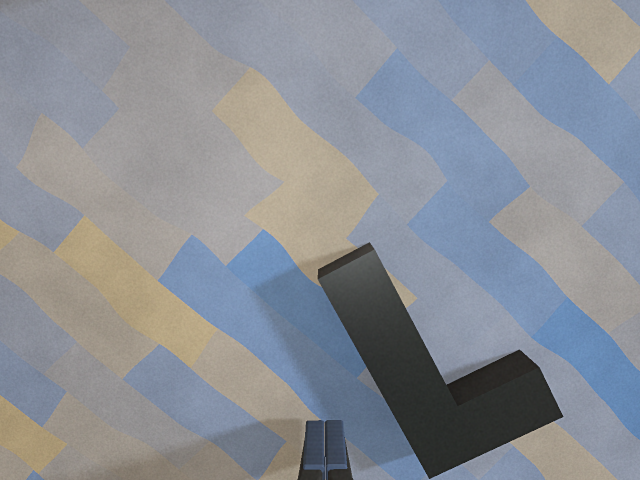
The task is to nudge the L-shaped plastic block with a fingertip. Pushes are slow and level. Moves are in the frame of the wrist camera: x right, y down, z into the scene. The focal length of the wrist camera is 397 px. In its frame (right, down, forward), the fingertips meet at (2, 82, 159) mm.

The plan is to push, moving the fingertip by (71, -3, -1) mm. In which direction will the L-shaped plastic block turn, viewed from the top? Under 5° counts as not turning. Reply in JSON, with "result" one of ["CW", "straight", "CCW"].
{"result": "CCW"}

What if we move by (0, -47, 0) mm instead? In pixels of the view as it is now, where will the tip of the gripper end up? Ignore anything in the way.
(324, 326)
